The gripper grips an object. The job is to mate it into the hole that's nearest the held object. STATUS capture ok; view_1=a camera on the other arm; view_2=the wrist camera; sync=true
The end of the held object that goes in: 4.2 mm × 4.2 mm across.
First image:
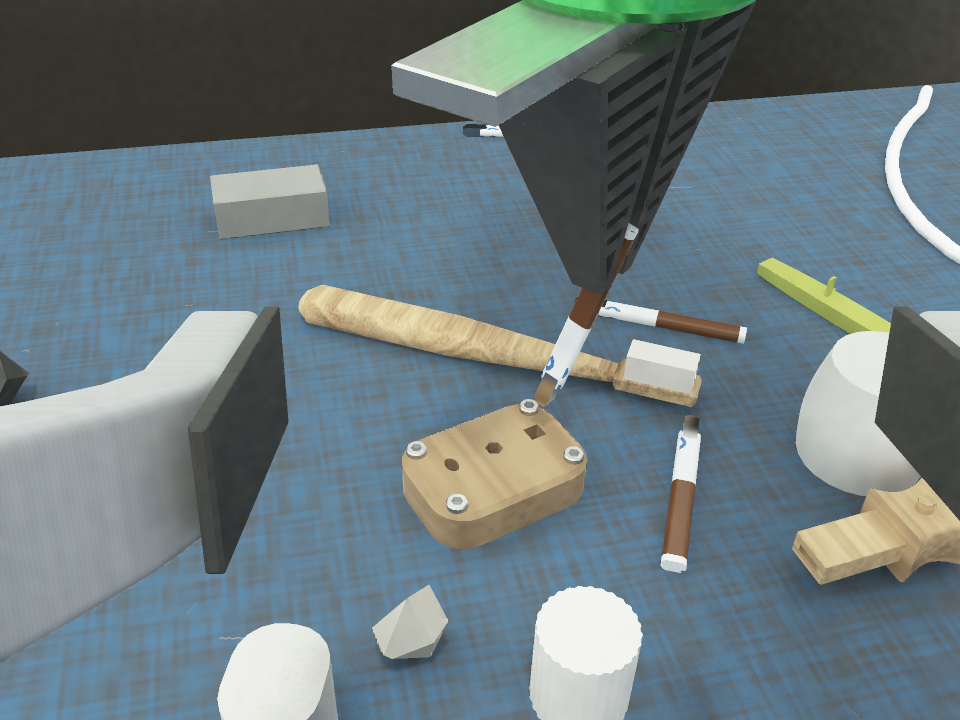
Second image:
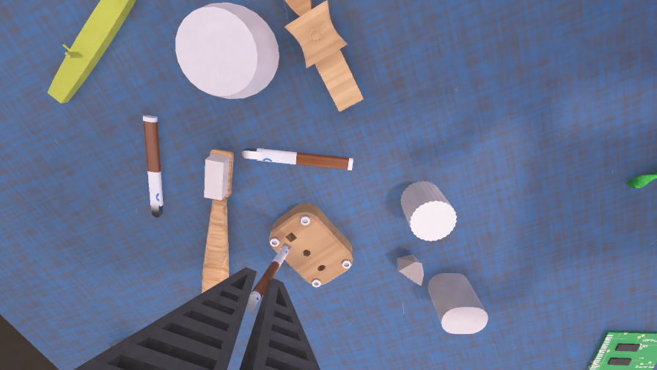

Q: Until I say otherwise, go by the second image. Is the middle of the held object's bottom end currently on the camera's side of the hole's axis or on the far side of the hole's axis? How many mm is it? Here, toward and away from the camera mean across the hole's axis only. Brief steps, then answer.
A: The second image: tip at [287, 246], hole at [291, 237]
The first image: tip at [541, 402], hole at [534, 431]
Let g be the gap along the axis, d the offset away from the second image's camera, and s the offset to the right in the second image
s ≈ -0.8 mm
In the second image it looks 5.1 mm out along the axis: 0.56 g + 0.83 d = 5.1
In the first image it looks 1.3 mm across the axis (right is positive): -0.95 d - 0.3 s = 1.3
Solving: g = 10.8 mm, d = -1.1 mm
Answer: camera's side, 1.1 mm
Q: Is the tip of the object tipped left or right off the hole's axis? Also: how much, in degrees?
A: right, 7°
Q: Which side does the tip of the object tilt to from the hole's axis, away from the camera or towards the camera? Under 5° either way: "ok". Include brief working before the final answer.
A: Tip at [287, 246]
50 mm back along its center line: [258, 291]
If it were straight, that would be at [267, 324]
The difference has a component of 26.0 px towards the camera
At about 2.02 px/mm, that's 26.0 / 2.02 = 12.9 mm
Its tail end leans asin(12.9 / 50) = 15° that way, so its tip points away from the camera
Answer: away
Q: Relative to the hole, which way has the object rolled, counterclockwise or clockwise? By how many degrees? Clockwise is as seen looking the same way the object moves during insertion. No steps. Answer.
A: counterclockwise, 24°
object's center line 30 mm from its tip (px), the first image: [582, 317]
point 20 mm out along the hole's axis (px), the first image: [539, 377]
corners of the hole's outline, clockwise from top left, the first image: [523, 429], [537, 424], [546, 434], [532, 439]
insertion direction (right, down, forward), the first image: [-0.02, 0.78, 0.62]
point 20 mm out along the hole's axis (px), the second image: [285, 259]
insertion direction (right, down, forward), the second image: [0.03, -0.40, 0.92]
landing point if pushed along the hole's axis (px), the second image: [290, 235]
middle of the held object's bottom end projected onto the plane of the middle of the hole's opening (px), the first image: [539, 431]
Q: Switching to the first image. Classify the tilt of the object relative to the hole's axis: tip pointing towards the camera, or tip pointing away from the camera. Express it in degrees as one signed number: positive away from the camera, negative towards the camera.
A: -2
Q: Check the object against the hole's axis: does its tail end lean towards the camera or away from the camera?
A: away
